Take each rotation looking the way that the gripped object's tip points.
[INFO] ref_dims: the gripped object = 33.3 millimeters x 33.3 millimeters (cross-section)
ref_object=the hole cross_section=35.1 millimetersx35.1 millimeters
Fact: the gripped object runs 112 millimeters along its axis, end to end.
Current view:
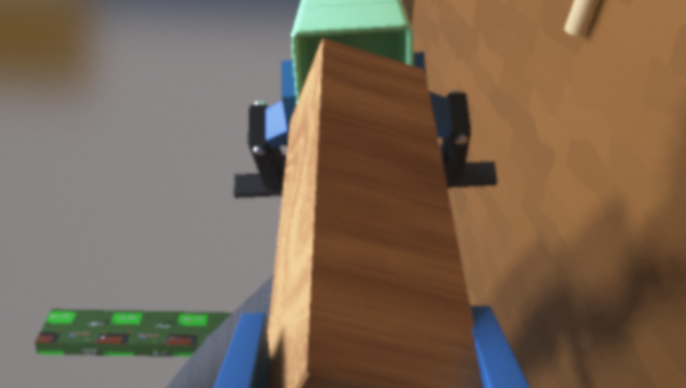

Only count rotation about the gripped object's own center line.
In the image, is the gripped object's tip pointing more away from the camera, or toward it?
Away
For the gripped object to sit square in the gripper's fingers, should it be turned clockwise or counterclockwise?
Counterclockwise
